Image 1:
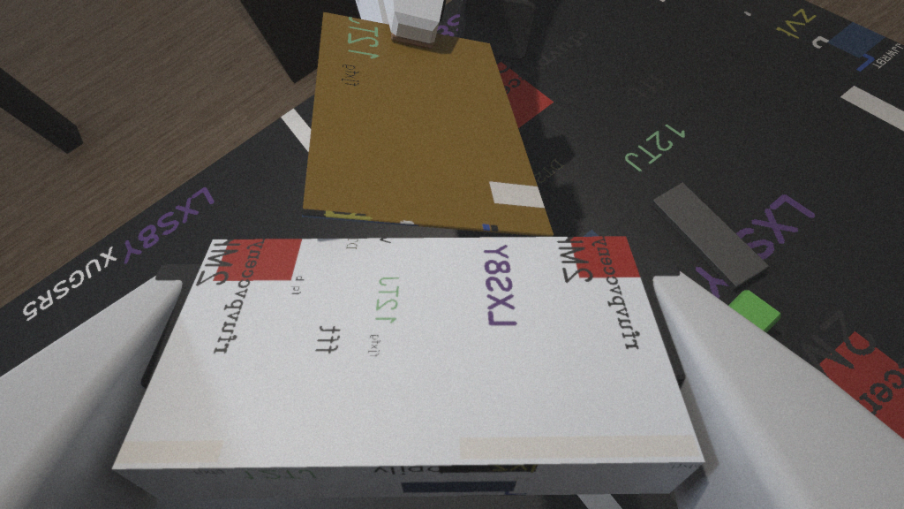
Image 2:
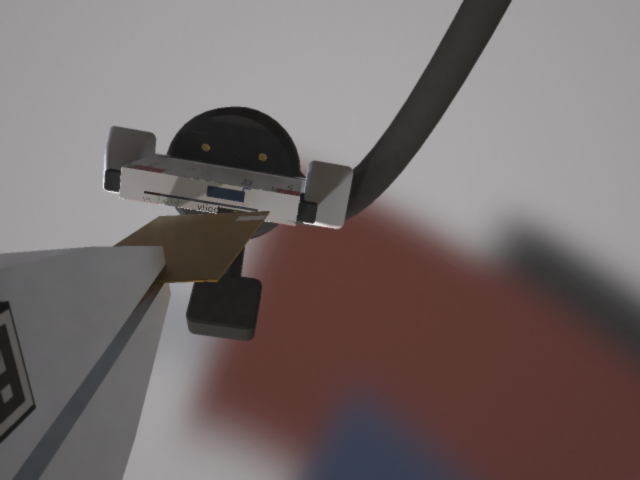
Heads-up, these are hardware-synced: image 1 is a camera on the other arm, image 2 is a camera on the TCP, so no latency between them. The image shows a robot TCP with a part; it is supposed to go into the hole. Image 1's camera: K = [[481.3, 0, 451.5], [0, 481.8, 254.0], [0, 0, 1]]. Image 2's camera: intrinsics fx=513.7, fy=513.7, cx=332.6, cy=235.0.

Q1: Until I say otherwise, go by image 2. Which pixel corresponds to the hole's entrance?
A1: (201, 201)
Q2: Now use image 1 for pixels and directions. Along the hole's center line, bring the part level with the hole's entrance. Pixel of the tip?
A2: (436, 238)
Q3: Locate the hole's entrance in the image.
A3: (402, 253)
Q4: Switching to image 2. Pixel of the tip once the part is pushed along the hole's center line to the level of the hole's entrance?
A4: (215, 212)
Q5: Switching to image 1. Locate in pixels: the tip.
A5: (436, 227)
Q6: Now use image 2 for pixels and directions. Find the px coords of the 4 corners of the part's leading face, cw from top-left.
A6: (162, 215), (266, 210), (267, 212), (162, 217)
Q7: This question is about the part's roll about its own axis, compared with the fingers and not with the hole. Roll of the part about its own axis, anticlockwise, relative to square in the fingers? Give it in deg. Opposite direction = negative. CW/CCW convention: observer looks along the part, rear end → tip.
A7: -1
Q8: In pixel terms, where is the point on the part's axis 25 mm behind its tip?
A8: (197, 229)
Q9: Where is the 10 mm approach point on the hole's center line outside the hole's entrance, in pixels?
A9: (196, 205)
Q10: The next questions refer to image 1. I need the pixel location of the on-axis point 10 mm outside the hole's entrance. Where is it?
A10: (405, 220)
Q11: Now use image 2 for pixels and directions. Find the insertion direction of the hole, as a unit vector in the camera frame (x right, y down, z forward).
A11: [-0.04, -0.26, 0.96]
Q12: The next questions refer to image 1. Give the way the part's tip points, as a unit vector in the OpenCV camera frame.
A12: [0.12, 0.77, -0.62]
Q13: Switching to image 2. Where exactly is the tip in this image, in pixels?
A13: (214, 214)
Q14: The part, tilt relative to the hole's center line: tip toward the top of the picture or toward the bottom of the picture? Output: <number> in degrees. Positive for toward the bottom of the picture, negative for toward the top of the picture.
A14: -2
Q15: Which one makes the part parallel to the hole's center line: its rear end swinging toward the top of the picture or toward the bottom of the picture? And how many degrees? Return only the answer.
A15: Up, 2 degrees
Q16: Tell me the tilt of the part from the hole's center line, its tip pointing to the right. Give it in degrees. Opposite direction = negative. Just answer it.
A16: 6
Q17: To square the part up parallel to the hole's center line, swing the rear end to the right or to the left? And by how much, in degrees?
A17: Right, 6 degrees
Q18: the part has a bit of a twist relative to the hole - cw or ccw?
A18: ccw
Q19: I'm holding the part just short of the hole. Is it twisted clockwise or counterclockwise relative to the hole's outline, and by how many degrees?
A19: Counterclockwise, 14 degrees.
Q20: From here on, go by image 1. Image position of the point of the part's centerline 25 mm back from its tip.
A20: (426, 150)
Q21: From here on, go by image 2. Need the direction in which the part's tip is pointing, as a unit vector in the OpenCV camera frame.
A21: [0.07, -0.29, 0.95]
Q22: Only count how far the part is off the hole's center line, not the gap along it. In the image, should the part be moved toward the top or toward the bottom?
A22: Top
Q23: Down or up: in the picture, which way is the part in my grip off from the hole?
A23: down
